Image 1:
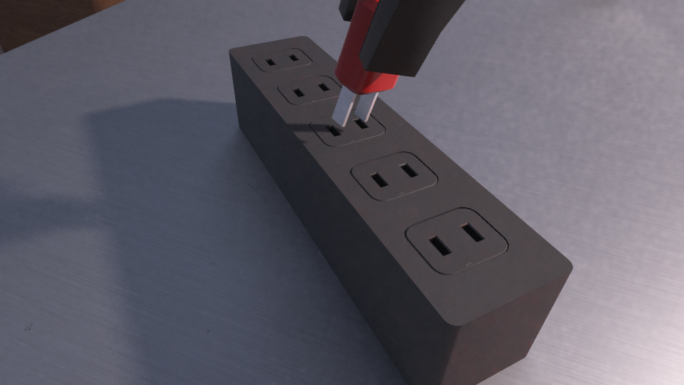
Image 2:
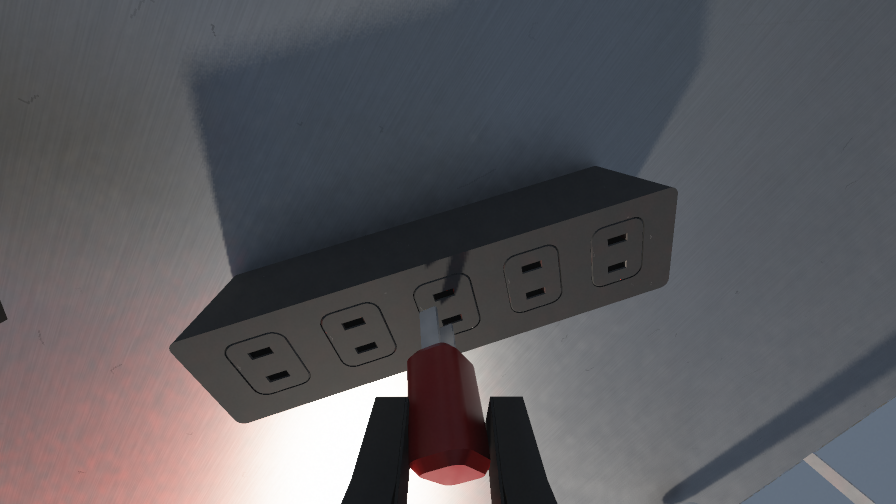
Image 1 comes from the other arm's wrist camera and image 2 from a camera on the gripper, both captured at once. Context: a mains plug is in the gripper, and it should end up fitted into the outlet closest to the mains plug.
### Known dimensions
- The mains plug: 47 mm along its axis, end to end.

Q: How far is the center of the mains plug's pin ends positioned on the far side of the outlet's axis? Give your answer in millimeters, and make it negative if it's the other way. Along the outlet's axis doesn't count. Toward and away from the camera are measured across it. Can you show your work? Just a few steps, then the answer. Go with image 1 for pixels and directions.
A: Image 1: tip at (349, 120), outlet at (347, 126)
Image 2: tip at (436, 318), outlet at (448, 307)
Let g be the gap along the axis, d the offset away from image 1's camera, and s the offset to the right in image 1
s ≈ 0.8 mm
In image 1 it looks 2.5 mm out along the axis: 0.85 g + 0.53 d = 2.5
In image 2 it looks -5.2 mm across the axis (right is positive): 0.88 d - 0.48 s = -5.2
Solving: g = 6.4 mm, d = -5.5 mm
=> -5.5
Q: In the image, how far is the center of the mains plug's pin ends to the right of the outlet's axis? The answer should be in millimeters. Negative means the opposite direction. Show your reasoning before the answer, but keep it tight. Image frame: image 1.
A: Tip at (349, 120), outlet at (347, 126)
Gap along the axis ≈ 6.5 mm
Pushed straight in, it lands at (348, 134)
Its miss has a component of 1.8 px right
Scale that way ≈ 2.46 px/mm
Offset = 1.8 / 2.46 = 0.7 mm
=> 0.7
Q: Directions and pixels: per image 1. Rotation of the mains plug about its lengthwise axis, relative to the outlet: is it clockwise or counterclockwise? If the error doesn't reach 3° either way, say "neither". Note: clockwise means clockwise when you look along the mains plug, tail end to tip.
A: Counterclockwise
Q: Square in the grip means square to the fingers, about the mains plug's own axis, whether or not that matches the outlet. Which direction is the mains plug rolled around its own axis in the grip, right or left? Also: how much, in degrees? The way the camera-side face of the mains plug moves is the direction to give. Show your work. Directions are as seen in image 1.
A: Across its tip, its midline runs from (344, 116) to (354, 124)
Square in the fingers, that would run from (347, 115) to (351, 125)
So it's rolled about 26° right
=> Right, 26°
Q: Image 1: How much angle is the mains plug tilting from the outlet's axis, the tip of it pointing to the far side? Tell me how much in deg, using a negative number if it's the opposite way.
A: -2
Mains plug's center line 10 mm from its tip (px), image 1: (357, 98)
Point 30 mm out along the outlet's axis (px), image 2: (465, 367)
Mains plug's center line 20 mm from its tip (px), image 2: (442, 370)
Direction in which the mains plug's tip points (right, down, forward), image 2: [-0.12, -0.66, 0.75]
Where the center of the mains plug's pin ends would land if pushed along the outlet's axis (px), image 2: (434, 307)
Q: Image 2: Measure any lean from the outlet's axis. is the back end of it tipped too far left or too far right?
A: left
